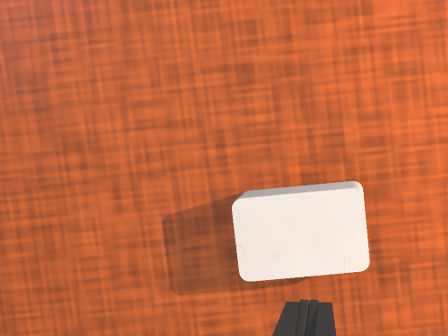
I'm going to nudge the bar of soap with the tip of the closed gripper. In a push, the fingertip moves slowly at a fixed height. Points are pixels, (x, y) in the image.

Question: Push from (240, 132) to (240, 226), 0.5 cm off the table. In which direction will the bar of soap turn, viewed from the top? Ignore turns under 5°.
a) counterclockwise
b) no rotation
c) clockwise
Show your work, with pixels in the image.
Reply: In the image, it goes mostly down.
The center of mass is at (302, 229).
The push's line passes left of the center of mass.
Pushing down, left of the center of mass, turns it counterclockwise.
Answer: a
